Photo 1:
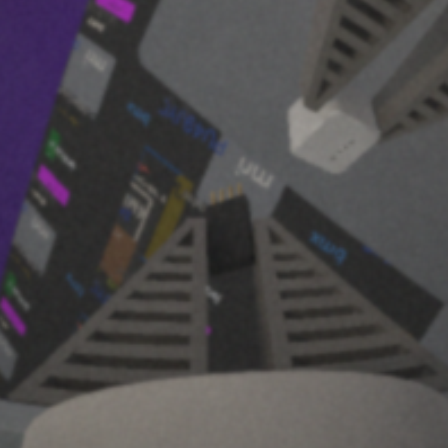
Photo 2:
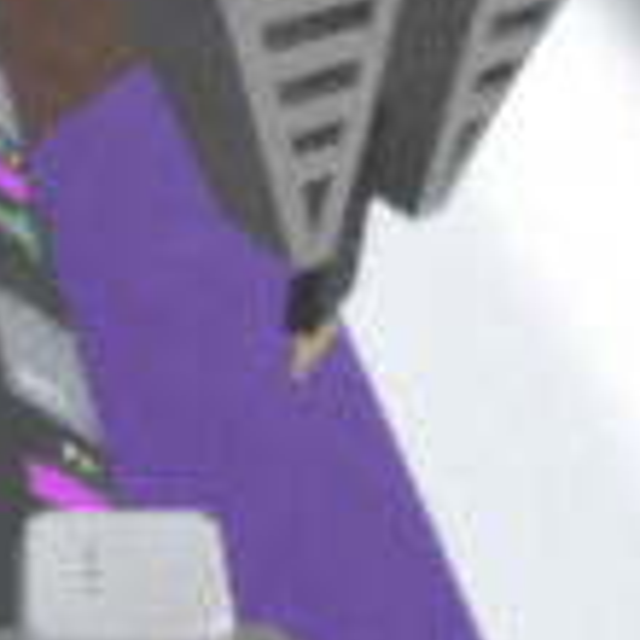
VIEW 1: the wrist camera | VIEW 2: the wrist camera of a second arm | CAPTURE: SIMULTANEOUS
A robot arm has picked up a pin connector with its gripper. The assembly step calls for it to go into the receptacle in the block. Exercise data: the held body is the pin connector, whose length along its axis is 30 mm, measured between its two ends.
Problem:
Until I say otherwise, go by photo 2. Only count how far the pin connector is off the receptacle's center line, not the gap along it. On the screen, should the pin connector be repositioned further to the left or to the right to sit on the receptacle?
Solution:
It should be repositioned further to the left.
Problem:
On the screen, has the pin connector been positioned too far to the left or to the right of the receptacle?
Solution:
It has been positioned too far to the right.
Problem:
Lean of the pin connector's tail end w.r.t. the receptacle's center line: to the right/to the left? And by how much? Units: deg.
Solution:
3° right
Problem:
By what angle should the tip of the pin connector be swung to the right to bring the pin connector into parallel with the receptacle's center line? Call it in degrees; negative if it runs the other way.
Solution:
3
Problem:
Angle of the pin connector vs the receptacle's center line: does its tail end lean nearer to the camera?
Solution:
Yes
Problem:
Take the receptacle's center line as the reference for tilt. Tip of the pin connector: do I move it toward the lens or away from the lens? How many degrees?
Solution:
Toward the lens, 10°
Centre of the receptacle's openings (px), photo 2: x=90, y=565
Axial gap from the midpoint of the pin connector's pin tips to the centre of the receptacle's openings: 9.9 mm
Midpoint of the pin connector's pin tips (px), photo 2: x=311, y=357
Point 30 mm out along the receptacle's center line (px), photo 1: x=357, y=234
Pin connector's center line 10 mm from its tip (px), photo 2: x=324, y=281
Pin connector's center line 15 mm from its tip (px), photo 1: x=228, y=225
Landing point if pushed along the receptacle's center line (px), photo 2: x=304, y=436
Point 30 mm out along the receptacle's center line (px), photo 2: x=94, y=279
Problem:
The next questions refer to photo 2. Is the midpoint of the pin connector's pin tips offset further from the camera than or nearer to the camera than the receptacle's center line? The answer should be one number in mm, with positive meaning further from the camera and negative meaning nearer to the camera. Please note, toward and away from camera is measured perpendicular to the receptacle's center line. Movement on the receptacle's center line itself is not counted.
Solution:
25.7
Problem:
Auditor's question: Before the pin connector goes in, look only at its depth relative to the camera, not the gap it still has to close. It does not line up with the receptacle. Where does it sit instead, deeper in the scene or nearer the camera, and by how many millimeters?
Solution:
Deeper in the scene, 25.7 mm
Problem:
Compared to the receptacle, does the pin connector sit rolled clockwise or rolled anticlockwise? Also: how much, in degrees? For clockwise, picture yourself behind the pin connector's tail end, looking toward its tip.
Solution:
34° clockwise
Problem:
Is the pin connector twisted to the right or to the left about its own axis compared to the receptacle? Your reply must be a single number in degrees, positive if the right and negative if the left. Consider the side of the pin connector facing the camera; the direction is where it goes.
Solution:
-34
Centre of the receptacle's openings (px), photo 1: x=343, y=150
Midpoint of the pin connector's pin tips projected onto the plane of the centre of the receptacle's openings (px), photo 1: x=227, y=163
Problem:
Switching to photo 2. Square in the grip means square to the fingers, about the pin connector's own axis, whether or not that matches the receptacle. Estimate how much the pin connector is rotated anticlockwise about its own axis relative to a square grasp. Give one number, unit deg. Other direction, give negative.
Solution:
23
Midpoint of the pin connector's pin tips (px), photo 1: x=226, y=189
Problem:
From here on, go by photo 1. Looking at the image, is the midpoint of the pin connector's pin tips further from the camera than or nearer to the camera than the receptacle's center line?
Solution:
Further
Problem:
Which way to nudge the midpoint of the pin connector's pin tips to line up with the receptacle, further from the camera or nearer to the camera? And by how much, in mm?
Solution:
1.5 mm nearer
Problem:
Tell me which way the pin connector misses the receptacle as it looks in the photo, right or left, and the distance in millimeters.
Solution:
Left, 33.1 millimeters
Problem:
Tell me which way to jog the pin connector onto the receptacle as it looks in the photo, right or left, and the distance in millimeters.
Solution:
Right, 33.1 millimeters
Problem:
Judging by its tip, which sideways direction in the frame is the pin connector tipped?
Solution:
Left
